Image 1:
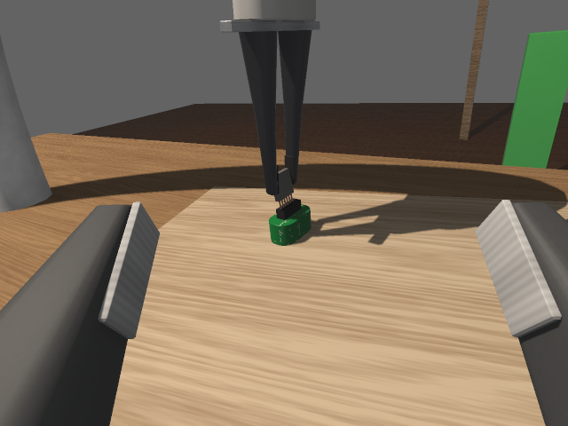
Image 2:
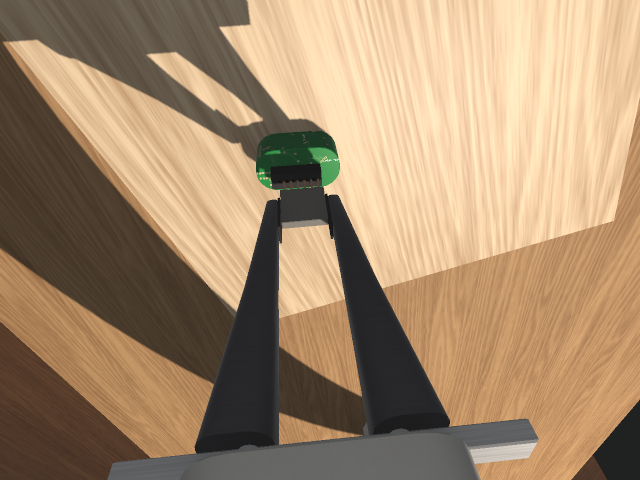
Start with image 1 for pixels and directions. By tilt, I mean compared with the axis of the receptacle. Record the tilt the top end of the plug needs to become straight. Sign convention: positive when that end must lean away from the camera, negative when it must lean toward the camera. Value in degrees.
-6°

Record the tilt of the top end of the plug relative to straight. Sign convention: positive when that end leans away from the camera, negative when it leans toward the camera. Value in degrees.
6°

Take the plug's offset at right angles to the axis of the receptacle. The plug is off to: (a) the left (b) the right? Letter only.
a

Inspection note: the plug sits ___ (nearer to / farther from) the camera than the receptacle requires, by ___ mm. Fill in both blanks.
Nearer to, 2 mm

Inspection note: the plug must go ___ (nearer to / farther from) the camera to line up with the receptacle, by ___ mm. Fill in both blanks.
Farther from, 2 mm

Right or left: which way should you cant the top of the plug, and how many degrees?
Right, 8 degrees

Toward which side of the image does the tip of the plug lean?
Right

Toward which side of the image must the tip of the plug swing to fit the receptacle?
Left
